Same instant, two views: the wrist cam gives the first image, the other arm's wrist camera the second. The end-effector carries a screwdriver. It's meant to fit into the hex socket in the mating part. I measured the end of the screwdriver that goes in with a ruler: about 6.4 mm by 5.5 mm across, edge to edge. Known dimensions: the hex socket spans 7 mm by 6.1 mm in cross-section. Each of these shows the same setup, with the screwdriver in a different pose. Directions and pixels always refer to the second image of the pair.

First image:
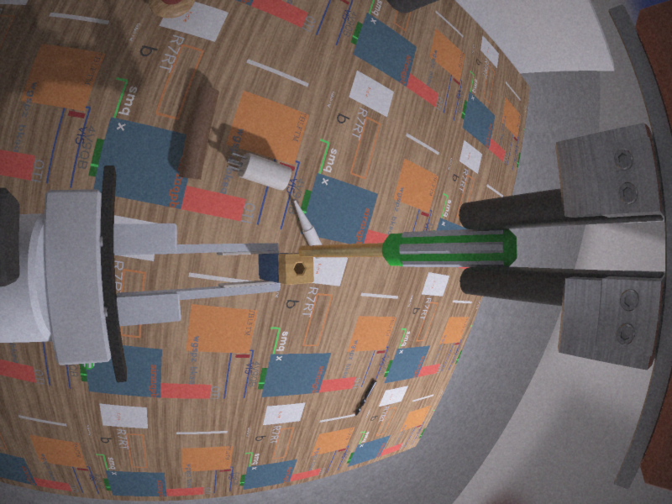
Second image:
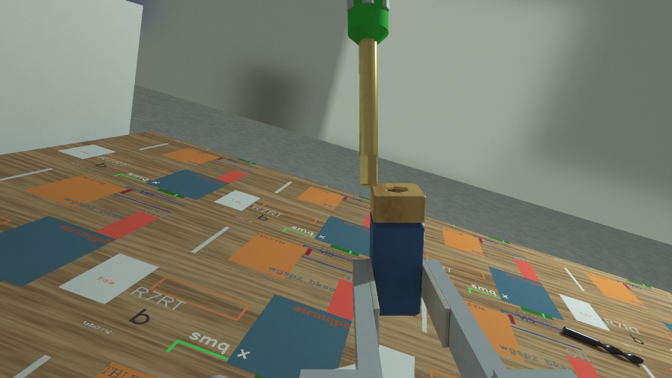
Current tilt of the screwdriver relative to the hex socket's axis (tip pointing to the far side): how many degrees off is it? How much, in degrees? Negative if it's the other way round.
-20
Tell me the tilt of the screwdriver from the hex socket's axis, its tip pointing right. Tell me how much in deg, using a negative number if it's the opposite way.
2
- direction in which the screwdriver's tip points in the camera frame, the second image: [0.00, 0.99, -0.10]

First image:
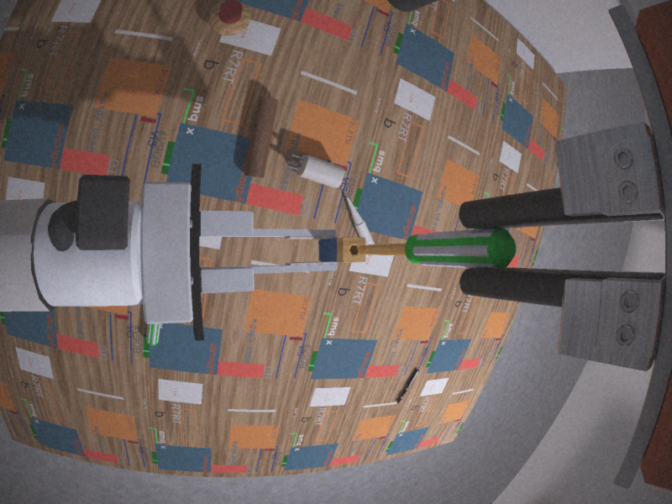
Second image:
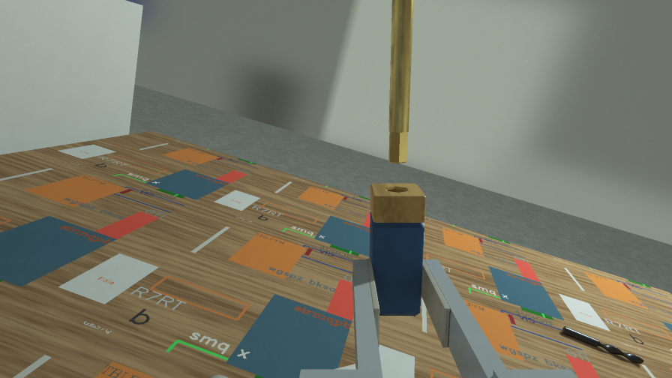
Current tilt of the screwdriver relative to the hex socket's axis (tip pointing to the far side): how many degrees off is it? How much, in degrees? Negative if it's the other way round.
0
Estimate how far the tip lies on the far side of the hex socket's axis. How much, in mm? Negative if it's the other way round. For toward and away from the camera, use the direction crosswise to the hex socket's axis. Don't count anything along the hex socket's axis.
0.0
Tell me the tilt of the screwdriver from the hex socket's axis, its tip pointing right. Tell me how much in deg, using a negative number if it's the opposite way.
0
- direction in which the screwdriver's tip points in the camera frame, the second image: [0.00, 0.97, 0.24]

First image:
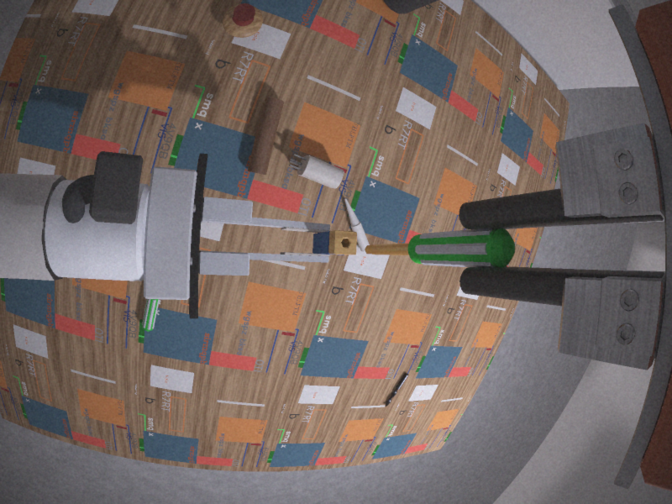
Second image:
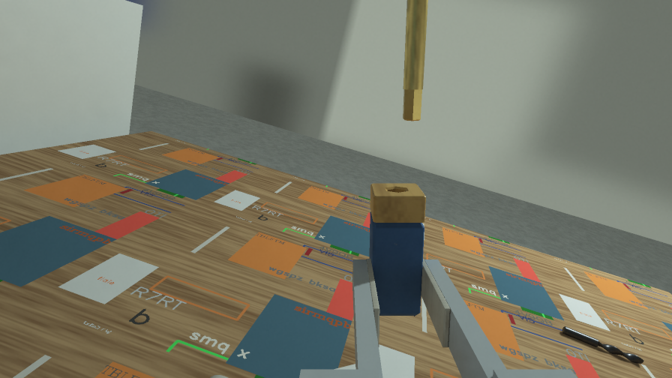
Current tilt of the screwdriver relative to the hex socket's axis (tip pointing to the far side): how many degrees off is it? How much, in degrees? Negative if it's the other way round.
3
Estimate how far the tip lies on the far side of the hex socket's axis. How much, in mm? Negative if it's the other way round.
5.8
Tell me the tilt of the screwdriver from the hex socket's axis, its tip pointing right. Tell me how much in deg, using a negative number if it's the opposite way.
-1
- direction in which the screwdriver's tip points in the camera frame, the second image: [0.00, 0.95, 0.30]

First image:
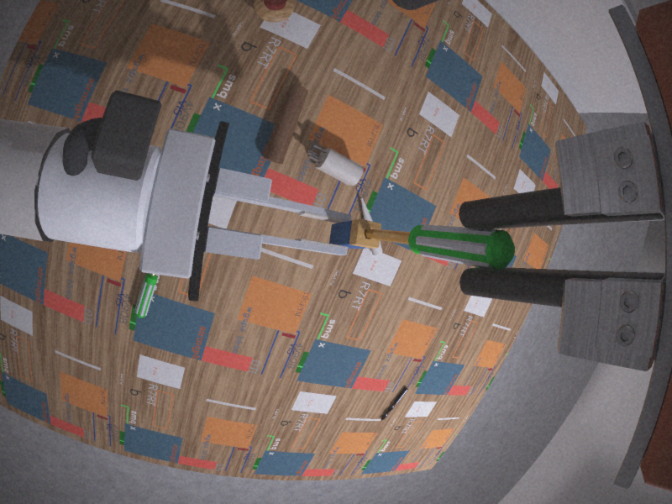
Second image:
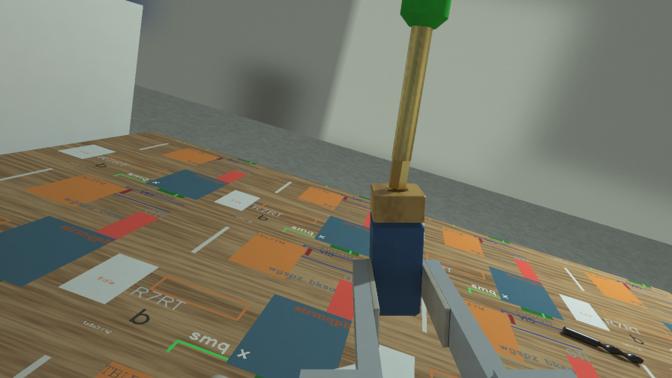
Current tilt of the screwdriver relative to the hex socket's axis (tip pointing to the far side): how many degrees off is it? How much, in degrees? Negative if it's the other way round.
2
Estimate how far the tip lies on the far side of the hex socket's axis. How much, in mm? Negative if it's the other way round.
0.1
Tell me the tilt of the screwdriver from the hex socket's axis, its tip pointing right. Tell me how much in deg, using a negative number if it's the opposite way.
-7
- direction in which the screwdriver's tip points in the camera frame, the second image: [-0.12, 0.95, 0.29]

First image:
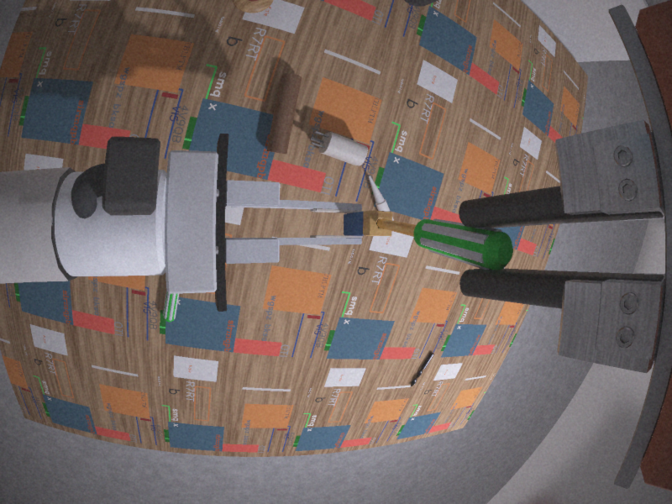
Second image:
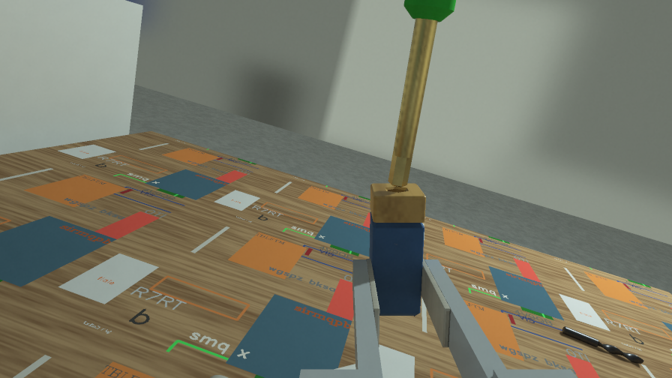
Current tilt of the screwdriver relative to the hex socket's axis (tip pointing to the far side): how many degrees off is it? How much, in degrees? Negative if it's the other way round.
5
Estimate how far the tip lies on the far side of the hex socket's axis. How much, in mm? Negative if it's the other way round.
-1.4
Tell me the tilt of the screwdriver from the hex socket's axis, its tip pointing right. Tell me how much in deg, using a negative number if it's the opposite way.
-8
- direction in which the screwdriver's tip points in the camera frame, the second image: [-0.12, 0.93, 0.34]

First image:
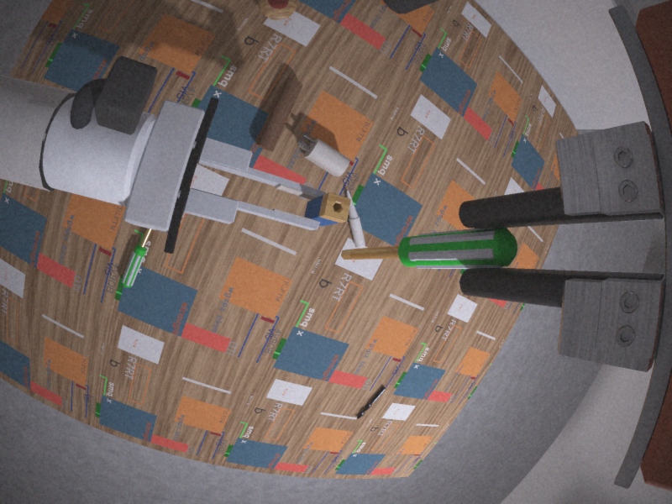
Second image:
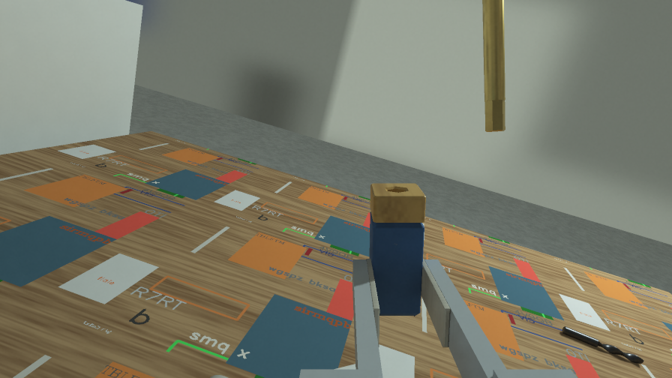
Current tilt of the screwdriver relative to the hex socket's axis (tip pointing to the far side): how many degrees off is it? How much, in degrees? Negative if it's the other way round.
-6
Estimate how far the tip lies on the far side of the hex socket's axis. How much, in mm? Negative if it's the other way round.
10.5
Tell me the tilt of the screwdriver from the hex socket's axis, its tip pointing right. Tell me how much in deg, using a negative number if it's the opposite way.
5
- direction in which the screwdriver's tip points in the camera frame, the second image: [0.06, 0.99, 0.12]
